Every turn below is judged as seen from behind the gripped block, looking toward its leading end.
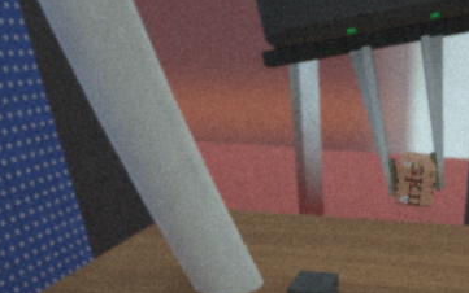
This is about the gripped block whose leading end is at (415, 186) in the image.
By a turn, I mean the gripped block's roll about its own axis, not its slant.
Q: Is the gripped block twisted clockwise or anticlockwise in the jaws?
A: anticlockwise
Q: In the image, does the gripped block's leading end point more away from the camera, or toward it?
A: toward
